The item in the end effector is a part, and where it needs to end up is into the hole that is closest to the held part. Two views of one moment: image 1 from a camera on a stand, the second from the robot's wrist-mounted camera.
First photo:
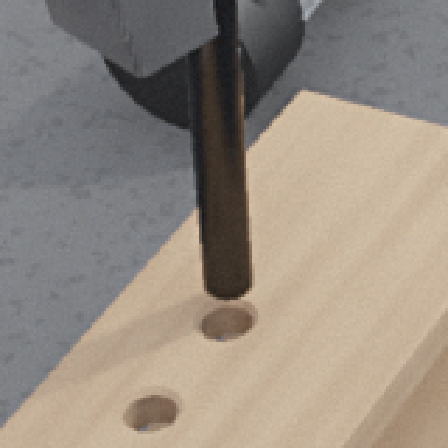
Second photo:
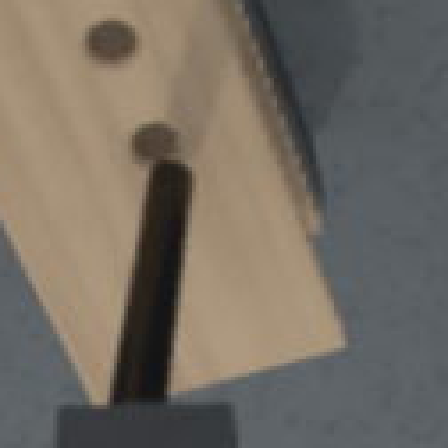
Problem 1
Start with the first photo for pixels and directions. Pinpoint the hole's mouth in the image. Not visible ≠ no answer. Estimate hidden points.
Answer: [225, 319]
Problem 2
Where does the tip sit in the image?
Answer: [228, 285]
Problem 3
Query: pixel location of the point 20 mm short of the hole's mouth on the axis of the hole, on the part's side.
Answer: [193, 152]
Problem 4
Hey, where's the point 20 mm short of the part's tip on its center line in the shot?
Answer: [217, 129]
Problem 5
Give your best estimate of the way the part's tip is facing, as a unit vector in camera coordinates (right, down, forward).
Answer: [-0.08, 0.68, 0.73]
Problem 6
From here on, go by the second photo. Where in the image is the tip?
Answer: [171, 175]
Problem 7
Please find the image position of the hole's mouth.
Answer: [155, 146]
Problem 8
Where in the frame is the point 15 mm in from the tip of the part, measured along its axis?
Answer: [154, 293]
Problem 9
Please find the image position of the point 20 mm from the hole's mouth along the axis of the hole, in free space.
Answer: [159, 303]
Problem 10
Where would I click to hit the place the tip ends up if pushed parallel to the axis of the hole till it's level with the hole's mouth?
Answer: [171, 162]
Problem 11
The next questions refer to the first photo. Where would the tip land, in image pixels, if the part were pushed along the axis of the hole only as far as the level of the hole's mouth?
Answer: [231, 300]
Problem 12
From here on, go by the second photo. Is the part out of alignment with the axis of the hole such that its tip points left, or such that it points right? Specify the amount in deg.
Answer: 8 degrees right
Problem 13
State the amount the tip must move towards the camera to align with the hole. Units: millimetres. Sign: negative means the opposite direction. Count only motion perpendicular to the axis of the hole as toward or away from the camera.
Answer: 2.1
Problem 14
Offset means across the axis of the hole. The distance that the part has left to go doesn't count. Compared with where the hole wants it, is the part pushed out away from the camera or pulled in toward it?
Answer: Pushed out
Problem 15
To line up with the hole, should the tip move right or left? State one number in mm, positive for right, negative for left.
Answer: -1.6
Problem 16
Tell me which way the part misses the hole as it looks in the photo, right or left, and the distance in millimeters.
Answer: Right, 1.6 millimeters
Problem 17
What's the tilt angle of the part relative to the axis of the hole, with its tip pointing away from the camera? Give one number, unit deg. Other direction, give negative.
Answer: 0
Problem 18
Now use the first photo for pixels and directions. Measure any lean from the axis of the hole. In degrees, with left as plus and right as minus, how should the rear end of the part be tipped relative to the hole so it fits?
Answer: +5°
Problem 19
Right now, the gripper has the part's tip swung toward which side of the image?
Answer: Left
